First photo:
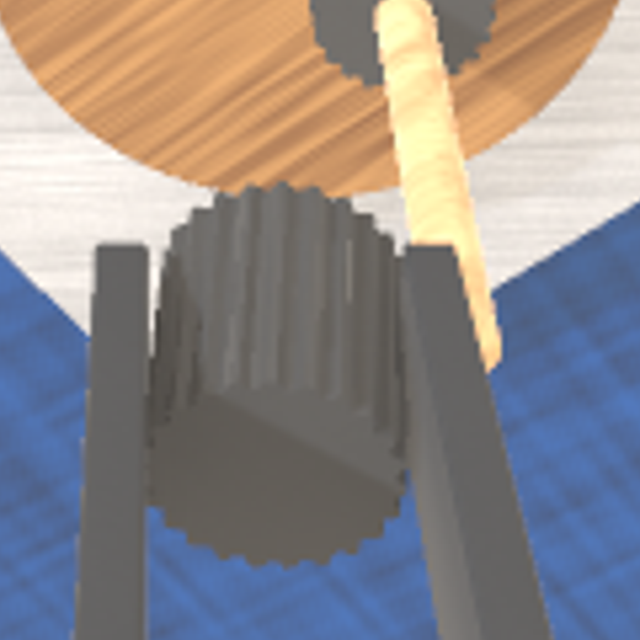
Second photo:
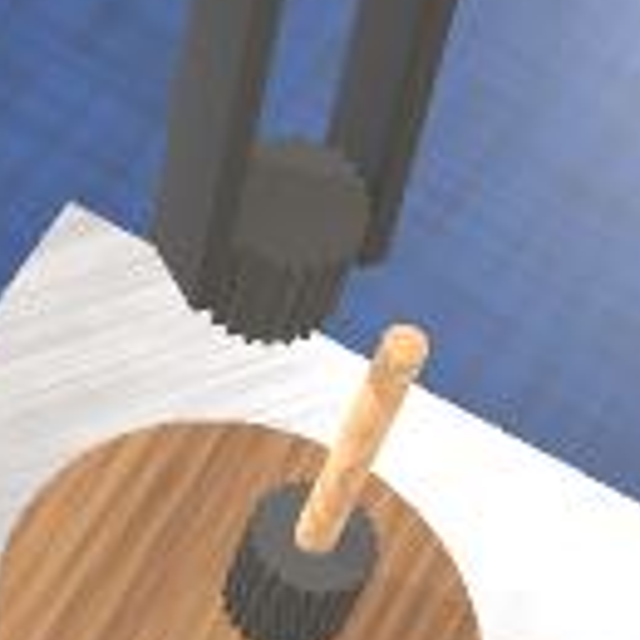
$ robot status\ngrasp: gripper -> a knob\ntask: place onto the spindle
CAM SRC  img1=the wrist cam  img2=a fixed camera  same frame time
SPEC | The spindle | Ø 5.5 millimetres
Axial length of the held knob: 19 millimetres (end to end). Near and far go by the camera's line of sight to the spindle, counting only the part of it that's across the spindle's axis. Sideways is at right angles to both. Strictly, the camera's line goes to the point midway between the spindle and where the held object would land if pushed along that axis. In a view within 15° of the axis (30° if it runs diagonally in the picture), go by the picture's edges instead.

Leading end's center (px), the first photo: (282, 274)
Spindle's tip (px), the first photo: (465, 351)
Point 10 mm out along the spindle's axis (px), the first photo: (483, 446)
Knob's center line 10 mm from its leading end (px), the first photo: (277, 377)
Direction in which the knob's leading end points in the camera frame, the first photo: [0.09, -0.52, 0.85]
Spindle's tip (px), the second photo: (406, 343)
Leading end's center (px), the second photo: (265, 280)
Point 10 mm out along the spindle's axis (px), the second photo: (428, 296)
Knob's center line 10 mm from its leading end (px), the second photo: (280, 238)
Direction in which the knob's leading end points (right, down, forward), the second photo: [-0.03, 0.44, 0.90]
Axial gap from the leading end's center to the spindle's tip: 4.1 mm
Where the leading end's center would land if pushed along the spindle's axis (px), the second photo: (258, 300)
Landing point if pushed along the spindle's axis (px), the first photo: (280, 238)
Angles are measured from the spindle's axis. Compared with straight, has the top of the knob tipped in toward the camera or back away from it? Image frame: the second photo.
It has tipped 7 degrees in toward the camera.
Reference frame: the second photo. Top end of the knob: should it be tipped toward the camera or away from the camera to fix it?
away
